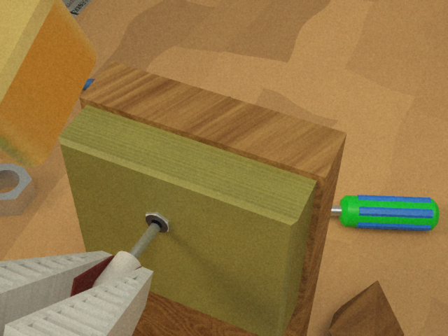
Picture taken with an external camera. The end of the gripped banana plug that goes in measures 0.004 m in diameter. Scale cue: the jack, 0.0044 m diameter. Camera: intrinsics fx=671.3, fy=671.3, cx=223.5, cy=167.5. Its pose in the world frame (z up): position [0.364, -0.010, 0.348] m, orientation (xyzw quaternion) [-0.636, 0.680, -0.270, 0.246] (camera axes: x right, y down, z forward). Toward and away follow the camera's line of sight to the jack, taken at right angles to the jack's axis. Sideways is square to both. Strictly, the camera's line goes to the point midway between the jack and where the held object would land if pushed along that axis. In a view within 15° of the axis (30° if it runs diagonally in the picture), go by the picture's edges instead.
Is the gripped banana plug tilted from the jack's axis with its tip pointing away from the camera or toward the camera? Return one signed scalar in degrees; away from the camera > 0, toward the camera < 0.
0

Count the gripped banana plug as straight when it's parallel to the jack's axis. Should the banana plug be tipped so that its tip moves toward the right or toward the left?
Its tip should move toward the left.

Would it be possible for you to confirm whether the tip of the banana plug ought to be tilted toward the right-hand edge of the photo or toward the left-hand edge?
It ought to be tilted toward the left-hand edge.

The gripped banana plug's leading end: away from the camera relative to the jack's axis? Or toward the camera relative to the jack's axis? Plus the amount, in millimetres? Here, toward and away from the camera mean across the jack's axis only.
away, 1 mm

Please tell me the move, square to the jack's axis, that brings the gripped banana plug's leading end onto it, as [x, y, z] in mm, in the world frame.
[0.0, 0.0, 1.0]

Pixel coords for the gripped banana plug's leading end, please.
(156, 226)

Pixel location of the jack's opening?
(156, 223)

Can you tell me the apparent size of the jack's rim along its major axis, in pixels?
12 px

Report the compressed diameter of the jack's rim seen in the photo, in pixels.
6 px

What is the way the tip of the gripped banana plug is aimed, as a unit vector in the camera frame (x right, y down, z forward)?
[0.46, -0.63, 0.63]

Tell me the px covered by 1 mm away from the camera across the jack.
1.4

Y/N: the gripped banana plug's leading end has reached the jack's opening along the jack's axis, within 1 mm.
yes

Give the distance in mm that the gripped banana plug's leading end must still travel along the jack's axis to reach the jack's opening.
0 mm

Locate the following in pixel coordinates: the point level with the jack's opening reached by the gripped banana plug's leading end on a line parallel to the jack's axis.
(156, 225)

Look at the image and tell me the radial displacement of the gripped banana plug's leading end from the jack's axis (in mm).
1 mm
